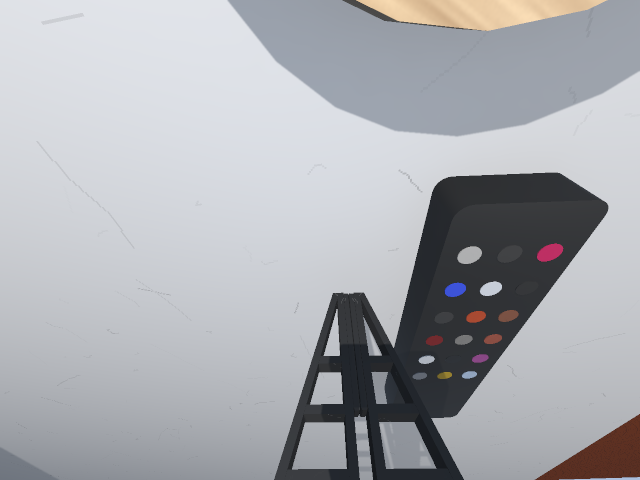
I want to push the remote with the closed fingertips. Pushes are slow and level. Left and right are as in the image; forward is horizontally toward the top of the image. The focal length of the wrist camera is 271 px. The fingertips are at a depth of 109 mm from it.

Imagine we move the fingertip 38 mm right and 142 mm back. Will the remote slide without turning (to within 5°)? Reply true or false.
true

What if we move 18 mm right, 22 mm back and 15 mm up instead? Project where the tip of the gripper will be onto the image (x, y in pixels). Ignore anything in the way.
(390, 361)
